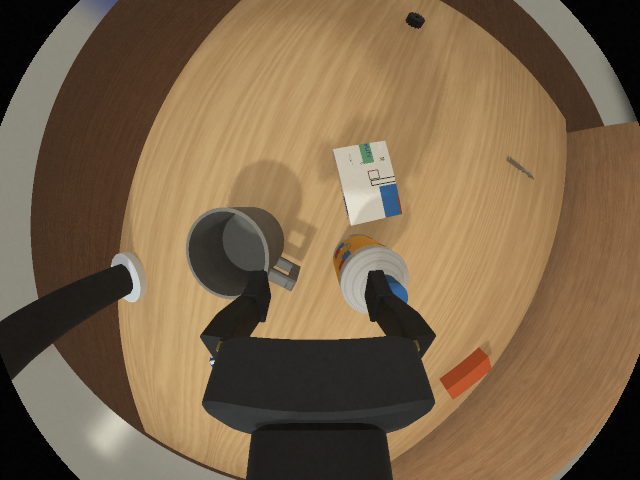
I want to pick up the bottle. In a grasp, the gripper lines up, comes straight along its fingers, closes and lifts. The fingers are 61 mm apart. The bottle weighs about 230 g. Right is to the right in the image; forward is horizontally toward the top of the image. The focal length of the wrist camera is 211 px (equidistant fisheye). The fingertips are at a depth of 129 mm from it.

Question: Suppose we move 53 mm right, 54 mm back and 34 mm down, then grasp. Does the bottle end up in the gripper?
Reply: No

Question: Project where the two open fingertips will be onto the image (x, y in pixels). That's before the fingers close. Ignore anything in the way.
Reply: [344, 328] and [409, 322]

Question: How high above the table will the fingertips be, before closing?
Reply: 104 mm

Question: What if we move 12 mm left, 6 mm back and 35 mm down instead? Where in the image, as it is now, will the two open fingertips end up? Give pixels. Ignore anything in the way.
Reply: [264, 275] and [340, 275]

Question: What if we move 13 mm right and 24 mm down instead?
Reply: [294, 273] and [376, 272]

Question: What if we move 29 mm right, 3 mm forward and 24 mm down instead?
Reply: [316, 268] and [396, 267]

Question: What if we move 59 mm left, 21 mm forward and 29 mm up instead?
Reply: [161, 261] and [258, 265]
